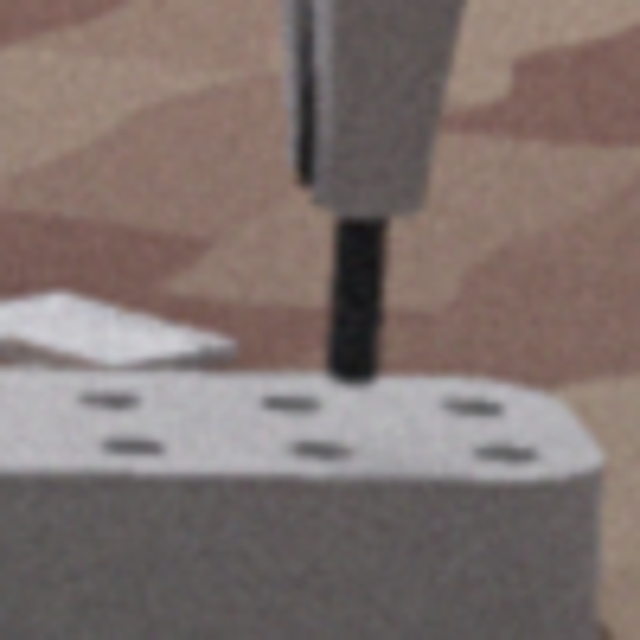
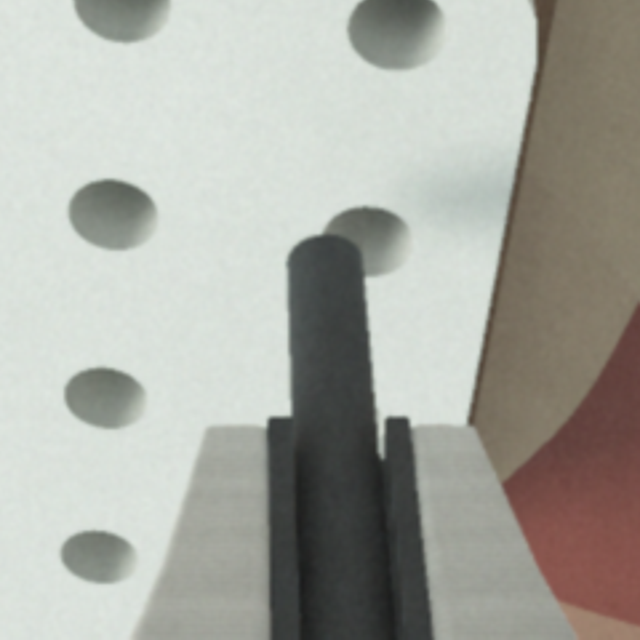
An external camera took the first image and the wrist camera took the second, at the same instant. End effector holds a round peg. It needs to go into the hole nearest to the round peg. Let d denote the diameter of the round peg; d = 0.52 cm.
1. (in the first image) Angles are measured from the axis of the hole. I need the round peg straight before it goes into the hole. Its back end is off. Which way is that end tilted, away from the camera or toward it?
Toward the camera.

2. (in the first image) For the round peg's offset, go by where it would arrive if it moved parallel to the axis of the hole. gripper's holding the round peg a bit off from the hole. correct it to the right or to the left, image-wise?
to the left

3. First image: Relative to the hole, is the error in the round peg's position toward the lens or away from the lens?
Away from the lens

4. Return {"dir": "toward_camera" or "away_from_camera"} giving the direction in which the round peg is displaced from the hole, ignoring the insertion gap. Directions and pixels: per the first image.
{"dir": "away_from_camera"}

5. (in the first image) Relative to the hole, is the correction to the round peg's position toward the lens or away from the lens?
Toward the lens
